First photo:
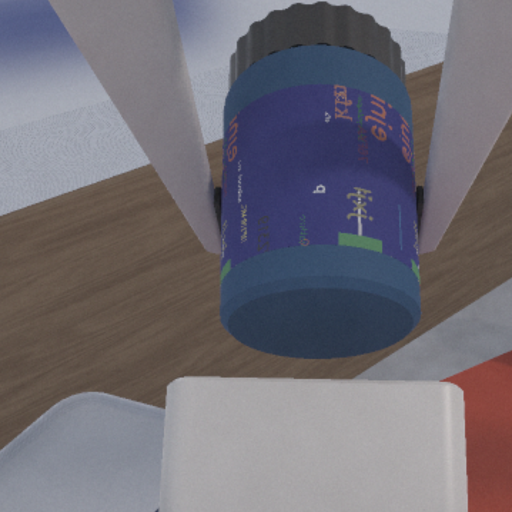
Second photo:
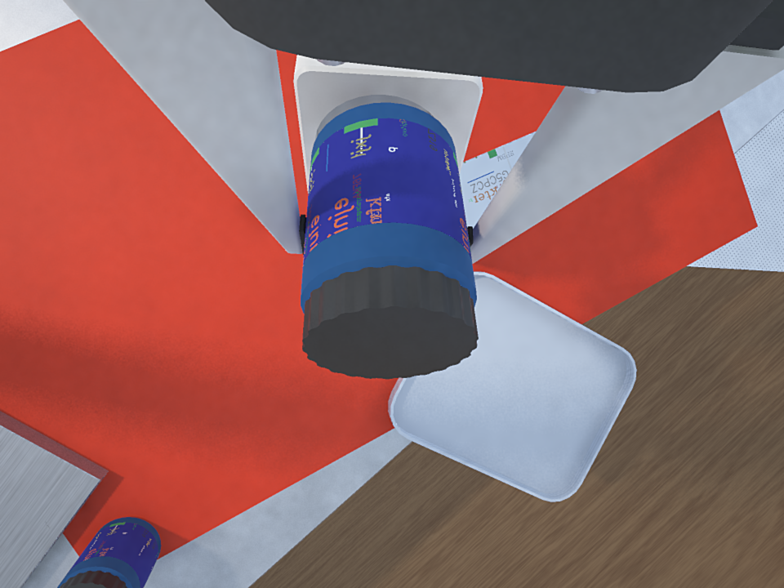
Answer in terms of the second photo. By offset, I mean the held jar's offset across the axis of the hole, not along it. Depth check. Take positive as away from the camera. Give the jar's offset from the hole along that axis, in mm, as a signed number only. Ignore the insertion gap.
-15.3
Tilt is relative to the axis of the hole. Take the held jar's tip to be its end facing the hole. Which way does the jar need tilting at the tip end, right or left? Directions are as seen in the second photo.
Right
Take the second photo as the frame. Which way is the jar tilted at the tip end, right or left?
Left
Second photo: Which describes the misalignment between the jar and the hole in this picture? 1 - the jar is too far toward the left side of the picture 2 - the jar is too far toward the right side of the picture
2
